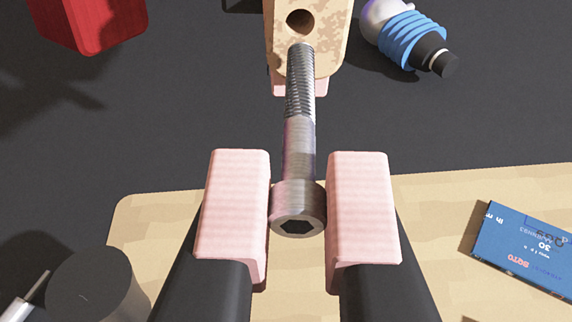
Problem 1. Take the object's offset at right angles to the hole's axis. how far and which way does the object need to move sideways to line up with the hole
1.1 mm right

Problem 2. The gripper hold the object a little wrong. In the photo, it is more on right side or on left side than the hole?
Left side

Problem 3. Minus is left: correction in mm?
1.1 mm

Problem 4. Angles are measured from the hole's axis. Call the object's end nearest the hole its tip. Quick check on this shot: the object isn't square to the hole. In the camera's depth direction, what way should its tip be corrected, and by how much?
Away from the camera, 9°

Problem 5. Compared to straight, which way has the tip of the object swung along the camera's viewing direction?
Toward the camera

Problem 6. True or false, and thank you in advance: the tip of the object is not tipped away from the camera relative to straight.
True

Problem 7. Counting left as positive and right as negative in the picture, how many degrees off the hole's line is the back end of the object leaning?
8°

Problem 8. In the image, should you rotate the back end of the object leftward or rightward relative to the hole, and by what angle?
Rightward, 8°

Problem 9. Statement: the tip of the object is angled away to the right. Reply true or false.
true

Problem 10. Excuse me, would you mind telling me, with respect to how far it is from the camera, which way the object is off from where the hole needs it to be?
Too far from the camera

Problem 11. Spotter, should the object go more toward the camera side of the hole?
Yes
